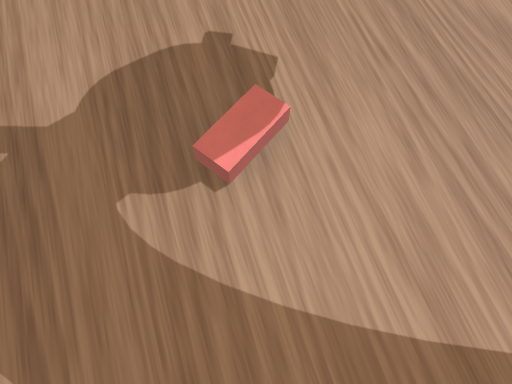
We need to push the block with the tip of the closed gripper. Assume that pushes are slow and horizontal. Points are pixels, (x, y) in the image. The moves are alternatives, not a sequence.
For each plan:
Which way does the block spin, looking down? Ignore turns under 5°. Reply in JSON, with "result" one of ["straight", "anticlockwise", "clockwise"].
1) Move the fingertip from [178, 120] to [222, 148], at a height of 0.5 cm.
{"result": "anticlockwise"}
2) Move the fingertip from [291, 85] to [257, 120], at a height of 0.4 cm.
{"result": "straight"}
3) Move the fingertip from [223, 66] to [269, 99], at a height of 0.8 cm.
{"result": "clockwise"}
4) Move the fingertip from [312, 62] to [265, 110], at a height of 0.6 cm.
{"result": "straight"}
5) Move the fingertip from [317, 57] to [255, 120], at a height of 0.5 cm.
{"result": "straight"}
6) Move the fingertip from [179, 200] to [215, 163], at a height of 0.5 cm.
{"result": "straight"}
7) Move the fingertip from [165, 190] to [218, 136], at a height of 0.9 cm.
{"result": "clockwise"}
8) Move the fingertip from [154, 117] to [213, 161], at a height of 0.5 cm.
{"result": "anticlockwise"}
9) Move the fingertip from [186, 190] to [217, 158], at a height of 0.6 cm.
{"result": "straight"}
